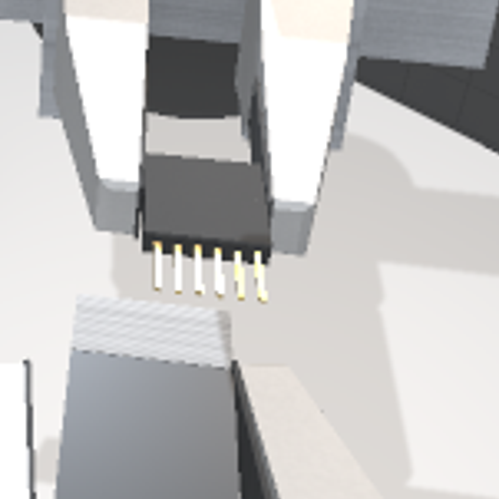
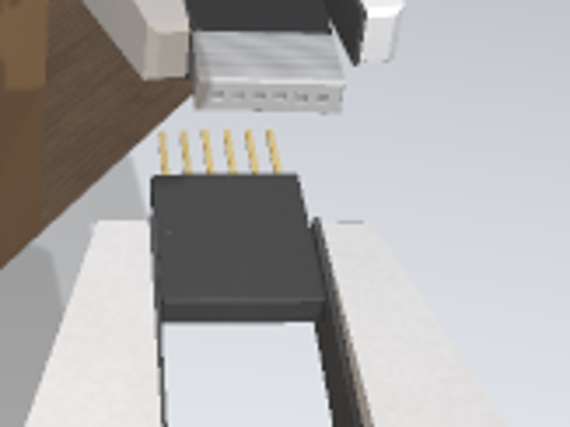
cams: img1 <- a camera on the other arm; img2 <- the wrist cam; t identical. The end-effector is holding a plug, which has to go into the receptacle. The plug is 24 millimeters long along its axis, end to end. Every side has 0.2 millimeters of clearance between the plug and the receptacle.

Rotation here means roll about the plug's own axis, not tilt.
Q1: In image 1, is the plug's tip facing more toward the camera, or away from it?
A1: toward
